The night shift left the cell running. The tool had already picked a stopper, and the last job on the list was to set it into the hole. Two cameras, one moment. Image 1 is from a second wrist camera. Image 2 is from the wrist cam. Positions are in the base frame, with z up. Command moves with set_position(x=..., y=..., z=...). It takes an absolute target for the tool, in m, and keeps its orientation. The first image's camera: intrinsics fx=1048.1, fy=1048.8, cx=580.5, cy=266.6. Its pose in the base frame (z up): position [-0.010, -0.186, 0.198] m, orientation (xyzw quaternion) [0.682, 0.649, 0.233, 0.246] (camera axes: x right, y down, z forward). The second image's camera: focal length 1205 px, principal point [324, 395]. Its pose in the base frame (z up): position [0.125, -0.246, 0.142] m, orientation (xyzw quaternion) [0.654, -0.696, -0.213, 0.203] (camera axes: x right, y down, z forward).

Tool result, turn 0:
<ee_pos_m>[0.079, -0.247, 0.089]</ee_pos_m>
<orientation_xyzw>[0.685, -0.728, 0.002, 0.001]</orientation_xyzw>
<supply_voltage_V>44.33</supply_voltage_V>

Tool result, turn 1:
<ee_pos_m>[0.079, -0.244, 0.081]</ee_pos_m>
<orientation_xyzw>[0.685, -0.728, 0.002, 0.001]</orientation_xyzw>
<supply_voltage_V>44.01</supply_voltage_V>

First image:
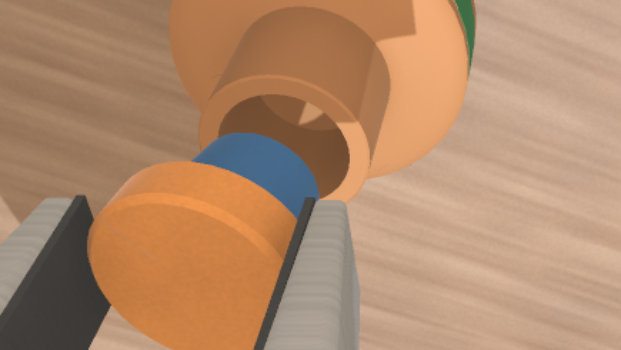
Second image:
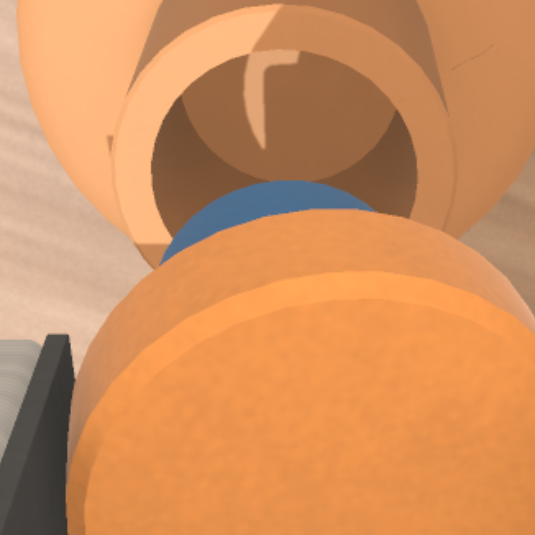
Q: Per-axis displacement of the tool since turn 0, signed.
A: [0.000, 0.003, -0.008]
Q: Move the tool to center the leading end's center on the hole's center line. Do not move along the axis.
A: set_position(x=0.082, y=-0.244, z=0.081)
